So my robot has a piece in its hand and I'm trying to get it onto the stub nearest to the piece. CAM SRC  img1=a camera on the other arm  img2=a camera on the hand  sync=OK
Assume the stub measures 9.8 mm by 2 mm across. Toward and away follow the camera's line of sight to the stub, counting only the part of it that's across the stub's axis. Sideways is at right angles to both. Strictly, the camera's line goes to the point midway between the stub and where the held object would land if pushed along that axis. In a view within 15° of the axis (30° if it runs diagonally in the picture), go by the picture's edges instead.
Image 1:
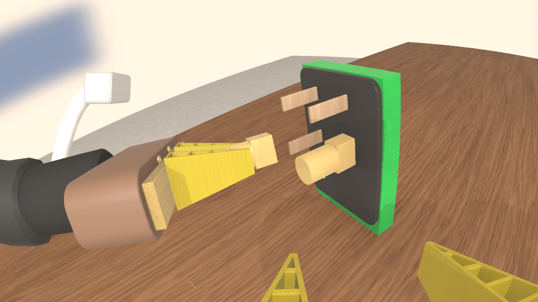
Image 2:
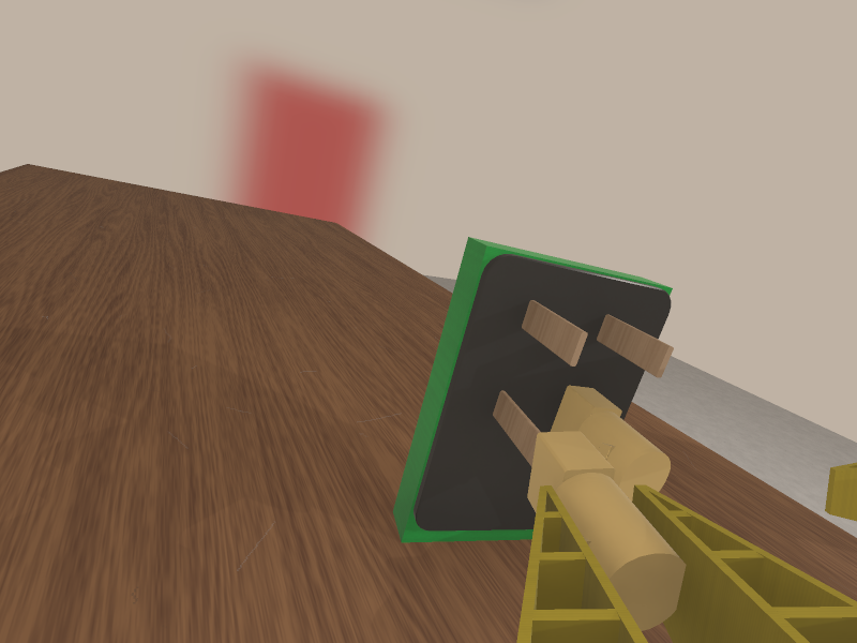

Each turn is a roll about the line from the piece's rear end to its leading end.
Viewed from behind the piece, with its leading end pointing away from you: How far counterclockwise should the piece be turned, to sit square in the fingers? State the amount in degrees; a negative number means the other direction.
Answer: 4

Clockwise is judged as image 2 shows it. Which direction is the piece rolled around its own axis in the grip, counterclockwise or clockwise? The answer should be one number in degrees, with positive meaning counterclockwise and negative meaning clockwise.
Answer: -4

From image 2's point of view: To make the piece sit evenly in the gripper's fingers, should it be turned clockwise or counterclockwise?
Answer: Counterclockwise
